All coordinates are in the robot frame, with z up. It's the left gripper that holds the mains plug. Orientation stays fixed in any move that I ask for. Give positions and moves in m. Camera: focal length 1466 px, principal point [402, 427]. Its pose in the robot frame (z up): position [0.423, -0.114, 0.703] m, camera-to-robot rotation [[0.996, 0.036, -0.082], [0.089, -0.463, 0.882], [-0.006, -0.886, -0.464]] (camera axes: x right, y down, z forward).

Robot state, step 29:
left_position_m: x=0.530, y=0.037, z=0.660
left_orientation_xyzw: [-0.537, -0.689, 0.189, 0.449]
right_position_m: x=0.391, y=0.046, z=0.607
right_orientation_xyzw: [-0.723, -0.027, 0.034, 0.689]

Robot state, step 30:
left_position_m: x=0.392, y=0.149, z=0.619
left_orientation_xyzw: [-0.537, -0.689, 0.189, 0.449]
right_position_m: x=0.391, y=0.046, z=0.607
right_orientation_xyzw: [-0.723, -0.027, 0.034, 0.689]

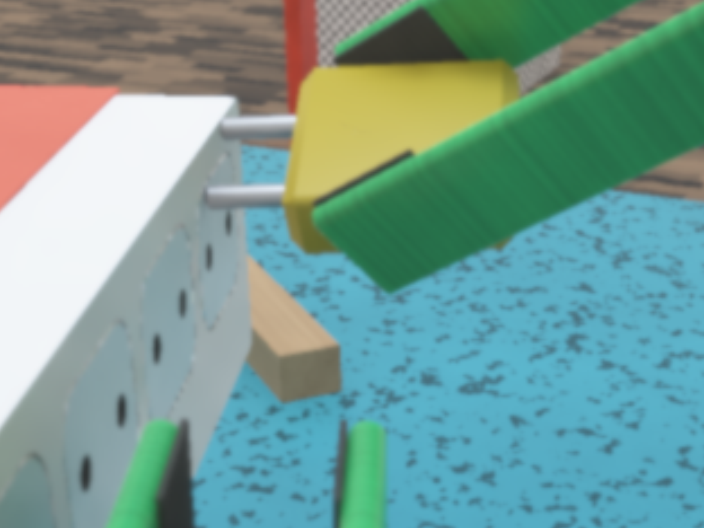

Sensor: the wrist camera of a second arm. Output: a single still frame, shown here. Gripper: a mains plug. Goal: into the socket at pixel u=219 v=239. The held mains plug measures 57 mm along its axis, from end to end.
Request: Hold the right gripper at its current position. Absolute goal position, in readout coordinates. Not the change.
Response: x=0.391, y=0.046, z=0.607
